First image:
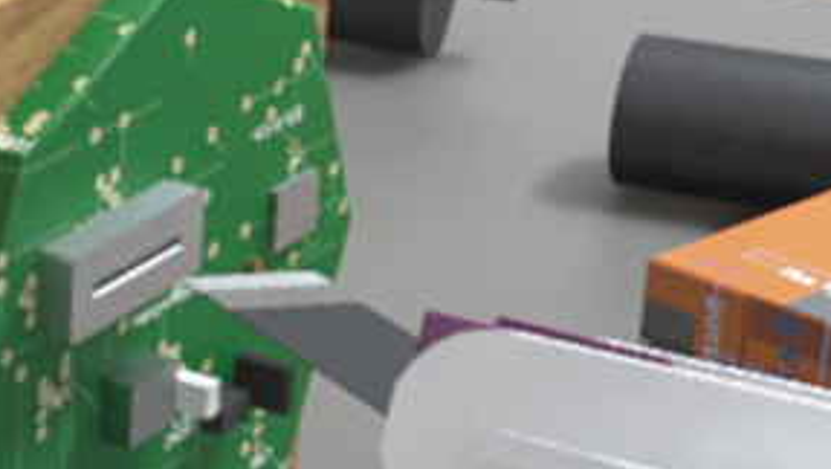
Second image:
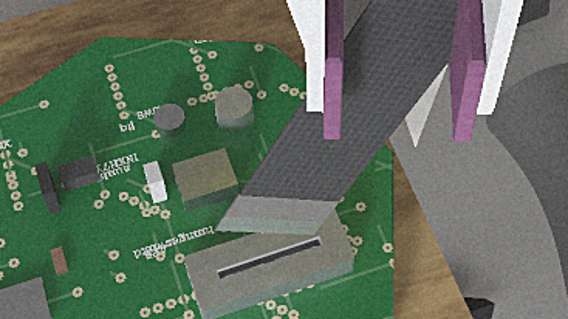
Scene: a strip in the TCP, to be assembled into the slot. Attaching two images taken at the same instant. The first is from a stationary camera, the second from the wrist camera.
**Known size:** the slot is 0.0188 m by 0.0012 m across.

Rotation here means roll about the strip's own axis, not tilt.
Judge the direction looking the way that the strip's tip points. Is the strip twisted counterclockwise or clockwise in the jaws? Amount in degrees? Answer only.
16° counterclockwise

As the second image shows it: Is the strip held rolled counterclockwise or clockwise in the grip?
counterclockwise

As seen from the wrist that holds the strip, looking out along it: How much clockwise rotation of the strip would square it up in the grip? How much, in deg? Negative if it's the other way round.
+16

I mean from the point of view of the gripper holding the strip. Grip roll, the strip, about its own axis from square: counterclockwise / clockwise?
counterclockwise

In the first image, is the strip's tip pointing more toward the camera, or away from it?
away
